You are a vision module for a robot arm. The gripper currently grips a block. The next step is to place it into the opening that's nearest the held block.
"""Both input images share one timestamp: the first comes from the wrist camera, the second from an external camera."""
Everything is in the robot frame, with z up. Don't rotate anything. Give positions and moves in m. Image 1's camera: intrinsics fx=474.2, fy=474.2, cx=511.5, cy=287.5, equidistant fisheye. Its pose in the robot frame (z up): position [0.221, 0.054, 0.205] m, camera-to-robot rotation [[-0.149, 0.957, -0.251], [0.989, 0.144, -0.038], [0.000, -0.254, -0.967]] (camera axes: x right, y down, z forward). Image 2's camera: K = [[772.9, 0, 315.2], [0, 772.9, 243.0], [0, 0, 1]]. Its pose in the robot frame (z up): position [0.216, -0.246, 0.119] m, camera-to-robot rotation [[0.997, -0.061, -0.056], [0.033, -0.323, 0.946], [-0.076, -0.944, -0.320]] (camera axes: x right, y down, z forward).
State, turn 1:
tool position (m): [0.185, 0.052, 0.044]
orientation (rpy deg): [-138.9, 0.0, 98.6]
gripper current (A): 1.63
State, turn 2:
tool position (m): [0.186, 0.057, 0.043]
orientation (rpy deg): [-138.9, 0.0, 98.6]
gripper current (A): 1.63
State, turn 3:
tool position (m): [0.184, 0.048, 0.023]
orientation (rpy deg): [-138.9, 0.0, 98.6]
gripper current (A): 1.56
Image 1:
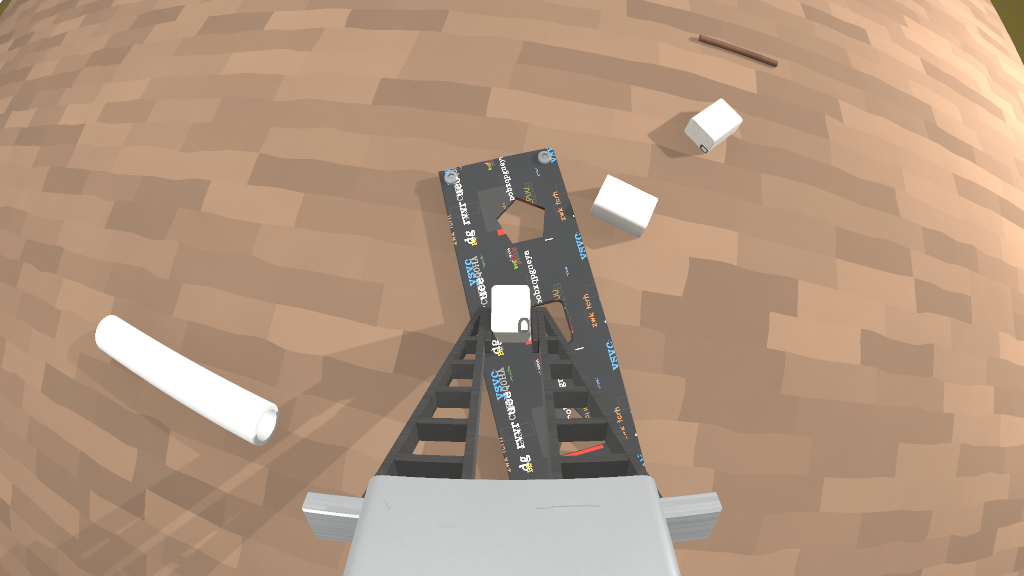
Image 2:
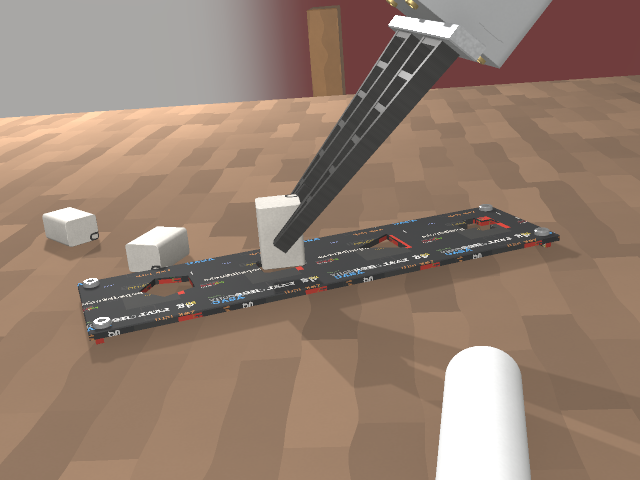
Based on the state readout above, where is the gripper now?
[0.184, 0.048, 0.023]

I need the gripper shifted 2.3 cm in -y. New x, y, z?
[0.184, 0.025, 0.023]

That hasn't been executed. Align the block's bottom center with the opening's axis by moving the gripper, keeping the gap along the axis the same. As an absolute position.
[0.182, 0.063, 0.023]
